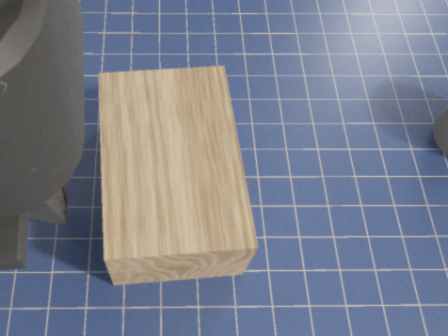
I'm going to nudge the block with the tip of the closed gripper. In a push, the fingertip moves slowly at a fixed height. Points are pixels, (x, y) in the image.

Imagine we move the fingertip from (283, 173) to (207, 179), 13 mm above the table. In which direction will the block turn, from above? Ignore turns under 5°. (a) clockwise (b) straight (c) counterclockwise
b
